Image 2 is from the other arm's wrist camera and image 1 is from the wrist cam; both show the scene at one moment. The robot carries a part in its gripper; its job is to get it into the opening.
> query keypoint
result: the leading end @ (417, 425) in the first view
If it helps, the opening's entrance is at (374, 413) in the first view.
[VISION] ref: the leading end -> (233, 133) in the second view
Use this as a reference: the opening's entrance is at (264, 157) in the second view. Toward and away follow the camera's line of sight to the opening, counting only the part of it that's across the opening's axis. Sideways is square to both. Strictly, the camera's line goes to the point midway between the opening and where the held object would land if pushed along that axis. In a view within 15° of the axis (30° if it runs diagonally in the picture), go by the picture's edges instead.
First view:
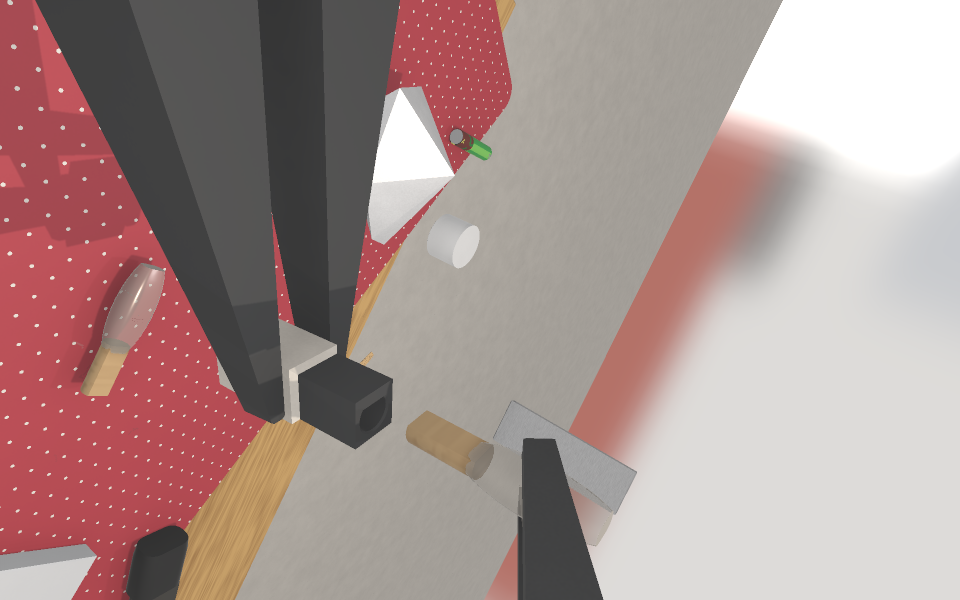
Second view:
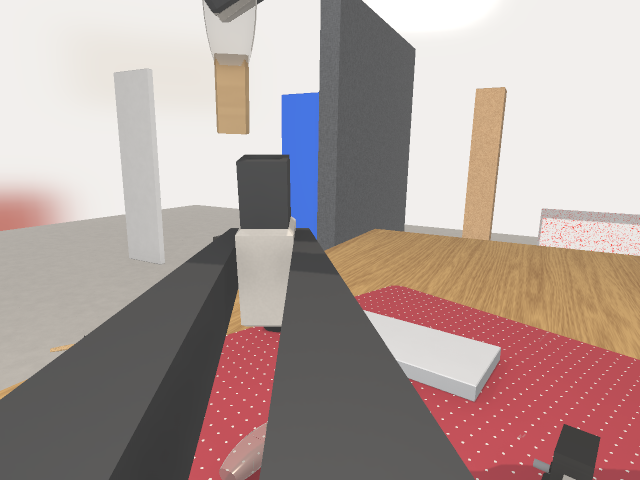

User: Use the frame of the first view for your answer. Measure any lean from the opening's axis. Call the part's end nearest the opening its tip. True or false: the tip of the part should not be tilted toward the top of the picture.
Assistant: True
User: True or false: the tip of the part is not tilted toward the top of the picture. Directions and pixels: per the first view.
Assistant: False
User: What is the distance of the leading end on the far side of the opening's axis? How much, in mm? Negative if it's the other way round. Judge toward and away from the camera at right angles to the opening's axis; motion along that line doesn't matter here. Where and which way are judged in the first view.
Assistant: 12
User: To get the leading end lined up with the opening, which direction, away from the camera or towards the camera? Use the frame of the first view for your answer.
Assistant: Towards
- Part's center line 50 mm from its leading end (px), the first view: (582, 516)
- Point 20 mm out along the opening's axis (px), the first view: (436, 444)
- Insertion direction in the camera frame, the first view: [-0.84, -0.30, 0.45]
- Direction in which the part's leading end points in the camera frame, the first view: [-0.82, -0.32, 0.47]
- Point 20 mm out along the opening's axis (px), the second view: (261, 85)
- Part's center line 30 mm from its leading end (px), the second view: (230, 24)
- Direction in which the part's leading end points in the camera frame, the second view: [-0.04, 0.94, 0.33]
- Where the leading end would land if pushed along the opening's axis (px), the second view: (234, 154)
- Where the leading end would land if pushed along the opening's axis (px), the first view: (398, 416)
